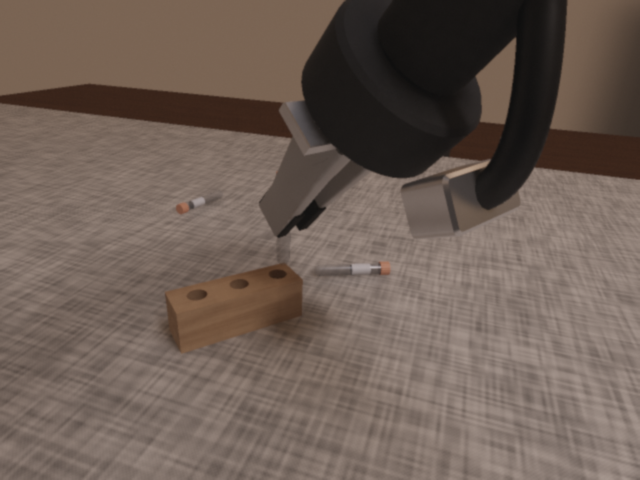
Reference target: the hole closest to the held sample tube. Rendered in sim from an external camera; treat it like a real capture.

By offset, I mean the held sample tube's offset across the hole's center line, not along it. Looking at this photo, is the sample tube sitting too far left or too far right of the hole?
It's sitting too far right.
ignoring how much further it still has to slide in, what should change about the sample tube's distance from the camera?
make it farther
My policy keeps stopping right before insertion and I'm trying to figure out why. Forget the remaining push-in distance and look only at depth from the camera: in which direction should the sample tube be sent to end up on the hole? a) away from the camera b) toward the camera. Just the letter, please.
a
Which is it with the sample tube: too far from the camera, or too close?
Too close to the camera, 6 mm.
